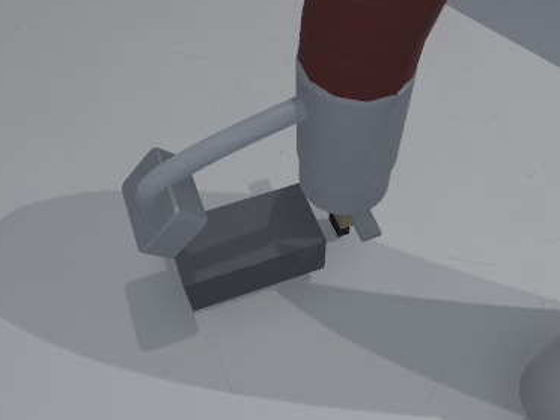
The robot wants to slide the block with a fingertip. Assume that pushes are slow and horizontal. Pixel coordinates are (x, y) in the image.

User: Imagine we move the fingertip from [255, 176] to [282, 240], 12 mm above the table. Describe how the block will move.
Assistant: It slides, and turns clockwise by about 35° (seen from above).
